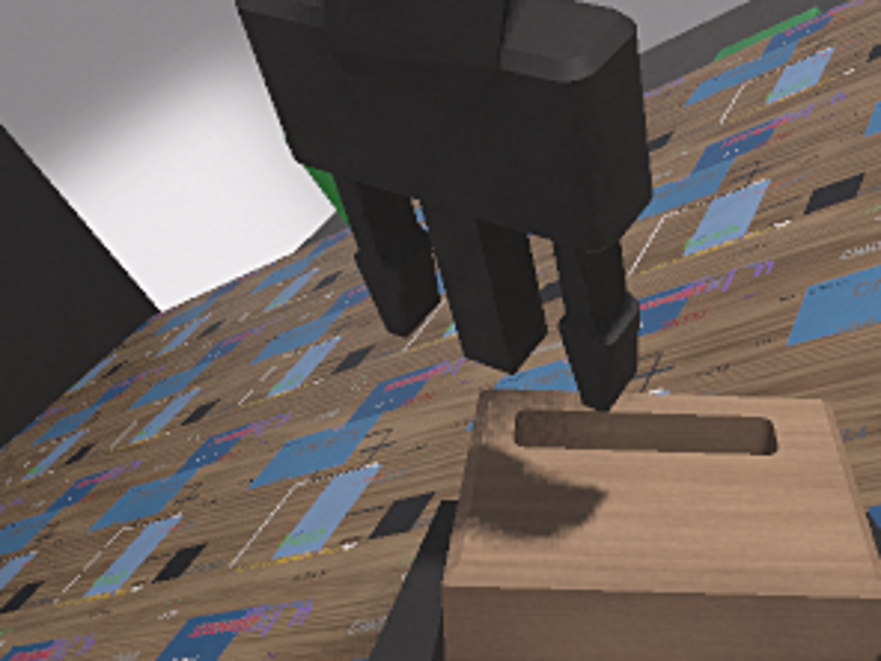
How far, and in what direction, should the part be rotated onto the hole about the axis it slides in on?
30 degrees counterclockwise

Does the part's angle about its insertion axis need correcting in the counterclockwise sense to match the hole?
Yes.

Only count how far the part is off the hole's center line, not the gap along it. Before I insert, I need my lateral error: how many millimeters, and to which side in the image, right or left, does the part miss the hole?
14.5 mm, left

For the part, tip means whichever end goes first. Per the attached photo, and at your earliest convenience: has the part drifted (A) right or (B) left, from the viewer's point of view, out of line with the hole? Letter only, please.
B

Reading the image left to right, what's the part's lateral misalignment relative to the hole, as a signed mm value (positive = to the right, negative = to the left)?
-14.5 mm

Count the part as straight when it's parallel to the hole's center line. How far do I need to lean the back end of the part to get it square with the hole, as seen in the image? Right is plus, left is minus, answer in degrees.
8°

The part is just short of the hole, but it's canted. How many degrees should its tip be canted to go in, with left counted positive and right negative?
+8°

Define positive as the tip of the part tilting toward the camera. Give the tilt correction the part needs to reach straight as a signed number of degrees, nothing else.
15

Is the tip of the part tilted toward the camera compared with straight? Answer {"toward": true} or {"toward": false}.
{"toward": false}

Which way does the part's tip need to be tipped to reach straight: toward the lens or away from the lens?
Toward the lens, by 15°.

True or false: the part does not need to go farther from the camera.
False

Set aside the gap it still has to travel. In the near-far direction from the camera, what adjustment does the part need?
Move it farther from the camera.

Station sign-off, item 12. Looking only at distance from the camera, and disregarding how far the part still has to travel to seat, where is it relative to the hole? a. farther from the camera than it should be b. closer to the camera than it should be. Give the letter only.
b
